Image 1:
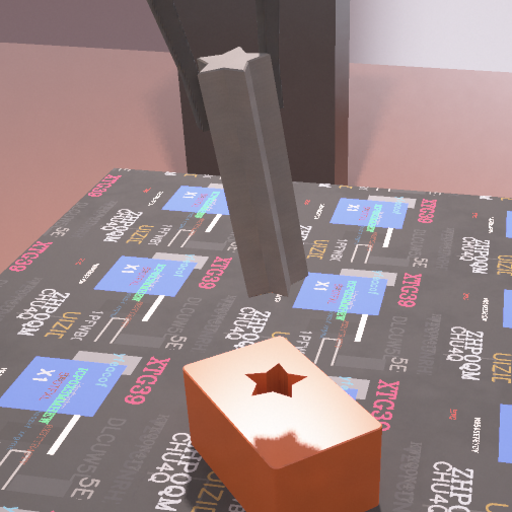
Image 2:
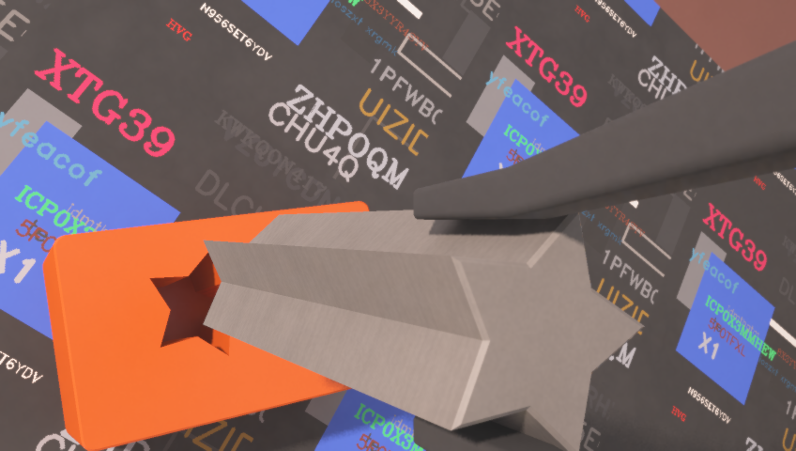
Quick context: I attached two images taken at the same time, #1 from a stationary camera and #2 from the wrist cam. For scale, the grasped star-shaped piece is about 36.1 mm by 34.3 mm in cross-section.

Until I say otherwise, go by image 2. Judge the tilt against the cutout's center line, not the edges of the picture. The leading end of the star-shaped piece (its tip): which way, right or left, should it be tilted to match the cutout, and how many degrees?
Right, 2°

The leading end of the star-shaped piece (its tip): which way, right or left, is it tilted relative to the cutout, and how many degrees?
Left, 2°

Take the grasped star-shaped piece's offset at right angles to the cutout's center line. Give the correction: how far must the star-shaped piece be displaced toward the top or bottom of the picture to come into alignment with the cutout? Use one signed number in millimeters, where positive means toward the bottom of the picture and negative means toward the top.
+2.5 mm

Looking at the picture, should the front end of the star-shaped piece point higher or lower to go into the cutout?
lower

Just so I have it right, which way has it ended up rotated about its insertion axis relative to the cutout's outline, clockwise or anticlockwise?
Clockwise

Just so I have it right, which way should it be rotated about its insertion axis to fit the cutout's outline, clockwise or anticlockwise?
Anticlockwise

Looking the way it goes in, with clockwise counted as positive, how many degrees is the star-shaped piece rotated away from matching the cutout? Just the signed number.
+7
